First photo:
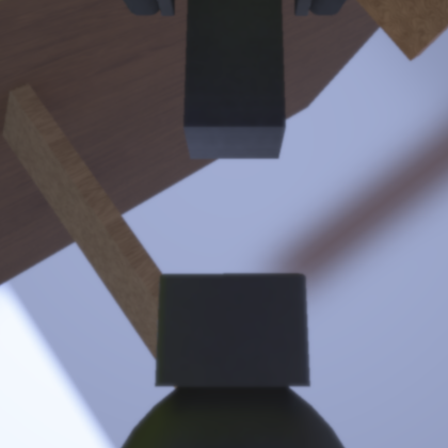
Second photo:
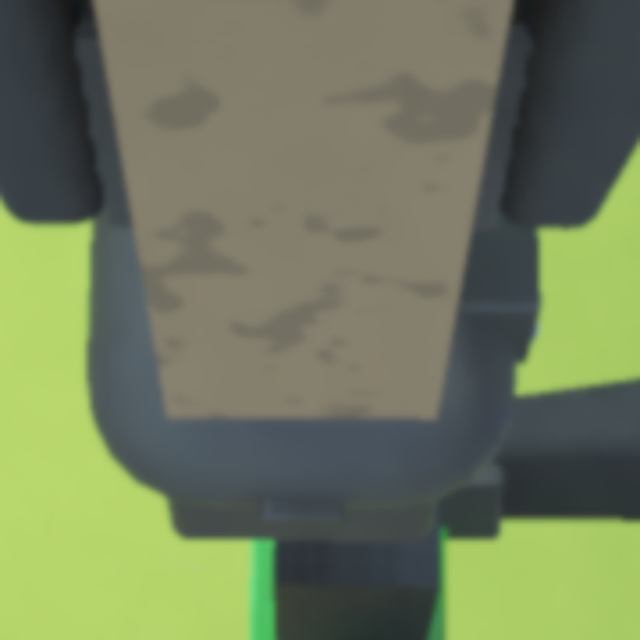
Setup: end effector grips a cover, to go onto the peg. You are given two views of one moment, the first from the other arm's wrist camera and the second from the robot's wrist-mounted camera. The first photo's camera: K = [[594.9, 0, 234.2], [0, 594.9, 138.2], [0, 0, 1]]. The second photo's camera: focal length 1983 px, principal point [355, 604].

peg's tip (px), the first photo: [234, 144]
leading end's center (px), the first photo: [233, 281]
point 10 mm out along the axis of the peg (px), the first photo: [234, 213]
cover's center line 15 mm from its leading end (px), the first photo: [233, 399]
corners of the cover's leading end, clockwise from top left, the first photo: [158, 273], [306, 272], [294, 288], [174, 288]
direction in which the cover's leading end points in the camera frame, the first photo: [0.00, -0.94, 0.34]
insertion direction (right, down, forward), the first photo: [0.00, -0.94, 0.34]
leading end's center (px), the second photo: [302, 419]
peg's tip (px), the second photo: [357, 506]
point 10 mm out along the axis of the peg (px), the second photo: [361, 464]
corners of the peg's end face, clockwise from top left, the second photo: [275, 426], [440, 429], [441, 587], [272, 585]
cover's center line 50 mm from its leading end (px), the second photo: [303, 37]
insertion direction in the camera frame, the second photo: [-0.03, 0.27, 0.96]
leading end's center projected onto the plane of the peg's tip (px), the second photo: [301, 503]
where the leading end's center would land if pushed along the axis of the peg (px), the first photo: [233, 154]
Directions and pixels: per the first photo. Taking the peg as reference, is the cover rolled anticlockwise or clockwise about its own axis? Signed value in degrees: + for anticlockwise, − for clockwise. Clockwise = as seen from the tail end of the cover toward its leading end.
+0.7
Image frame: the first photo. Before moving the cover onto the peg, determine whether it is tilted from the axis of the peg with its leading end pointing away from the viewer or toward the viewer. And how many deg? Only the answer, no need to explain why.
0.0 deg
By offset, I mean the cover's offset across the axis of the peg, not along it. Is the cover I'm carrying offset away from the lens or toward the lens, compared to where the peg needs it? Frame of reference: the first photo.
It's offset away from the lens.
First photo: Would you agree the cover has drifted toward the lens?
No
